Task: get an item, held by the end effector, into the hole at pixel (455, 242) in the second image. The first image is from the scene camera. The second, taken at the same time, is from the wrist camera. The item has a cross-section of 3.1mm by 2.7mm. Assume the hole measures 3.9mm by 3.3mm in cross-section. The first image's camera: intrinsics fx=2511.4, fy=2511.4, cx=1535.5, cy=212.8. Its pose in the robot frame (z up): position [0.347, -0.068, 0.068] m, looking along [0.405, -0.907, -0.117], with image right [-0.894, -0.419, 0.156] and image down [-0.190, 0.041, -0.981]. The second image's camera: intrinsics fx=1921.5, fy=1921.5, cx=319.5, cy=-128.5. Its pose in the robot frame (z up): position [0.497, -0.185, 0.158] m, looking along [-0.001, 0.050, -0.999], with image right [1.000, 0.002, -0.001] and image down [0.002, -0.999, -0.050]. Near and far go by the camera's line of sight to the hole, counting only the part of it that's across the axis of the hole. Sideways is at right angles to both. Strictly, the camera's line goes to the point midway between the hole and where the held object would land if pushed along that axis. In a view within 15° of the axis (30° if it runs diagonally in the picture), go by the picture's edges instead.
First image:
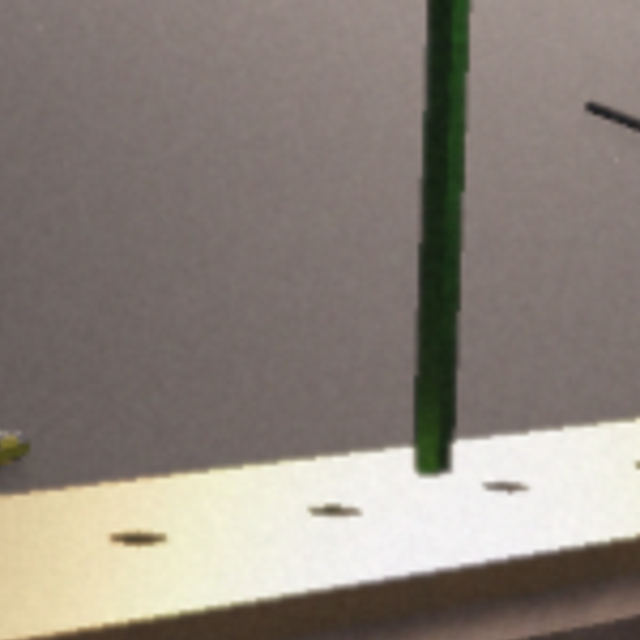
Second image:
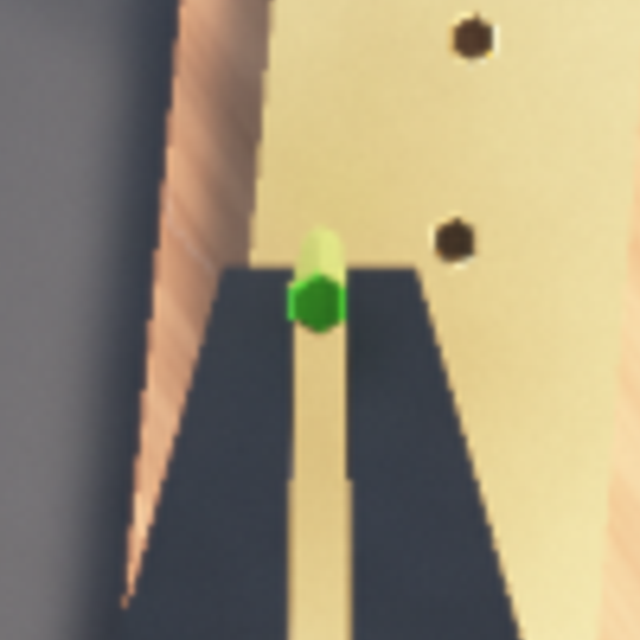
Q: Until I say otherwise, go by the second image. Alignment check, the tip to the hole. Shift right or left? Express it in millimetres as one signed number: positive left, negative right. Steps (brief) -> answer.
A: Tip at (321, 247), hole at (455, 242)
Gap along the axis ≈ 5.7 mm
Pushed straight in, it lands at (321, 236)
Its miss has a component of 133.4 px left
Scale that way ≈ 12.85 px/mm
Offset = 133.4 / 12.85 = 10.4 mm
=> -10.4

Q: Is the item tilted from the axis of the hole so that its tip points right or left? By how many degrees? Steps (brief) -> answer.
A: Tip at (321, 247)
50 mm back along its center line: (319, 302)
If it were straight, that would be at (321, 395)
The difference has a component of 2.2 px left
At about 20.39 px/mm, that's 2.2 / 20.39 = 0.1 mm
Its tail end leans asin(0.1 / 50) = 0° that way
=> 0°

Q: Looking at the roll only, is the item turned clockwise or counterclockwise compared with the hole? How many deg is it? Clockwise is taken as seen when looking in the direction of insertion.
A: Unclear from this view: probably between 19° clockwise and 15° counterclockwise. I'd look again from closer, or from another side.

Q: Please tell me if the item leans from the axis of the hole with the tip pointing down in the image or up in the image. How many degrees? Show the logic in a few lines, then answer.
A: Tip at (321, 247)
50 mm back along its center line: (319, 302)
If it were straight, that would be at (321, 395)
The difference has a component of 92.7 px up in the image
At about 20.62 px/mm, that's 92.7 / 20.62 = 4.5 mm
Its tail end leans asin(4.5 / 50) = 5° that way, so its tip points down in the image
=> Down, 5°
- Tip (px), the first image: (432, 472)
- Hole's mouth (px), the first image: (335, 511)
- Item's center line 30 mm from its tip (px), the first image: (445, 88)
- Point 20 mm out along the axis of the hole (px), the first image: (360, 262)
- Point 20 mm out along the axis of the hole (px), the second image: (475, 284)
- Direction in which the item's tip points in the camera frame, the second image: [0.00, 0.14, 0.99]
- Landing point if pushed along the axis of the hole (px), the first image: (425, 544)
